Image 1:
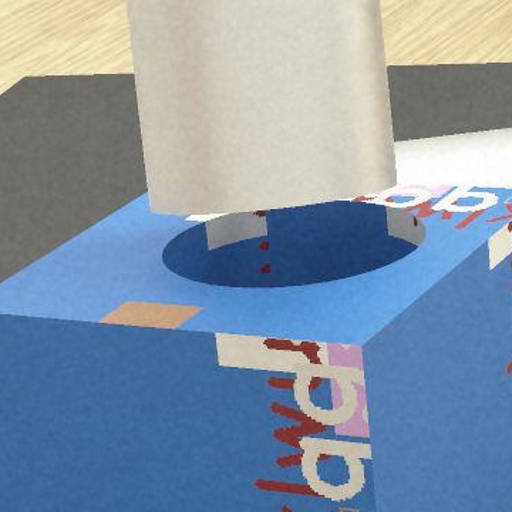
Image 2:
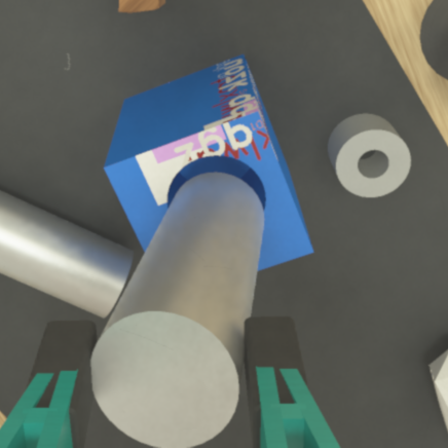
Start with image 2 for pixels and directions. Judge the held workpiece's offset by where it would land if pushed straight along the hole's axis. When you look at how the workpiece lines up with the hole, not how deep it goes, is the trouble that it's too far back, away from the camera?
Yes
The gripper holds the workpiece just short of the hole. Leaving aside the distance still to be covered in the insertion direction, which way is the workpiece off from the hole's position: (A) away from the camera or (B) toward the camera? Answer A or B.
A
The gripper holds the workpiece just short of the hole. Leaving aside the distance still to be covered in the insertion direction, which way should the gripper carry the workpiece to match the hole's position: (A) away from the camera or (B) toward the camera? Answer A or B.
B
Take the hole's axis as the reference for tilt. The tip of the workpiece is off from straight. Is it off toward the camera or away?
away
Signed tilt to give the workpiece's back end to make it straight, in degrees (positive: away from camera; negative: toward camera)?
+8°
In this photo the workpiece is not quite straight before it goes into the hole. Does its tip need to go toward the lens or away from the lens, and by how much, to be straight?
Toward the lens, 8°
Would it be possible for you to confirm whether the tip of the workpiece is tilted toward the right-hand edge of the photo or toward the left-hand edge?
It is tilted toward the right-hand edge.
